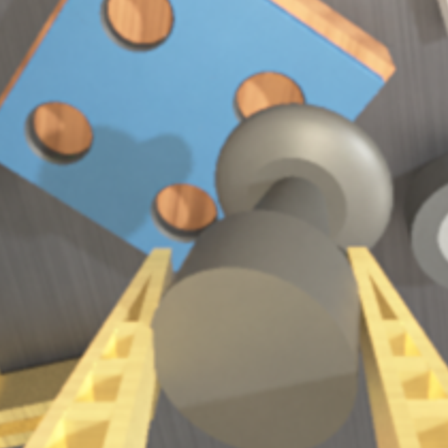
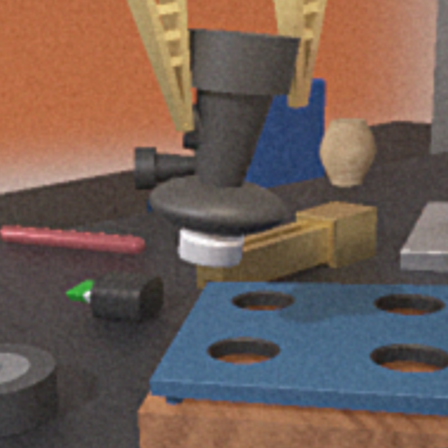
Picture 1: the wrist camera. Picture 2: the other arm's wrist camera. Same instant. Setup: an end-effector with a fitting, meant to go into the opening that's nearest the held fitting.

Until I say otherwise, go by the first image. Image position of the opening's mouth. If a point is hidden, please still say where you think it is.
(269, 105)

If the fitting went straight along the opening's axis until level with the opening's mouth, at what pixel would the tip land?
(307, 97)

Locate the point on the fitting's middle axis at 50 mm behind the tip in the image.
(265, 306)

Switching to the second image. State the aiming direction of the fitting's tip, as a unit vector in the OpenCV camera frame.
[-0.07, 0.94, 0.34]

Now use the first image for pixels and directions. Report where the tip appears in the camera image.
(310, 154)

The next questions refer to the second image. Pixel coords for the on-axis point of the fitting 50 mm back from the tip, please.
(236, 75)

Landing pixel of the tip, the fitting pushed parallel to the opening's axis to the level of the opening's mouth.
(212, 359)

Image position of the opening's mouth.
(243, 349)

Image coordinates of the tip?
(209, 258)

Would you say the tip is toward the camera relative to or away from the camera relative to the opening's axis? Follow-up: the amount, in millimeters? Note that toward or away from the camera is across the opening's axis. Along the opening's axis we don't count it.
Toward, 7.2 mm

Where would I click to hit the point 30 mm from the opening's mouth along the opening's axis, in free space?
(241, 252)

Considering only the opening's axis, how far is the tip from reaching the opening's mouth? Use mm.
30.9 mm

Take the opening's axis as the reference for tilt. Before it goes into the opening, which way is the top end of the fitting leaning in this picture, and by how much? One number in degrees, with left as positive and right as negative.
-10°

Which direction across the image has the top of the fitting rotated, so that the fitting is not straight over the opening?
Right

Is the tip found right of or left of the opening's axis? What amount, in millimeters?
Left, 8.8 mm

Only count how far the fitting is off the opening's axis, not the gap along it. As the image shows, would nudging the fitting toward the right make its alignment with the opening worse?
No

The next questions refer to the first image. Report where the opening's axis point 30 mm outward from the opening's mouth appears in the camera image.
(264, 161)
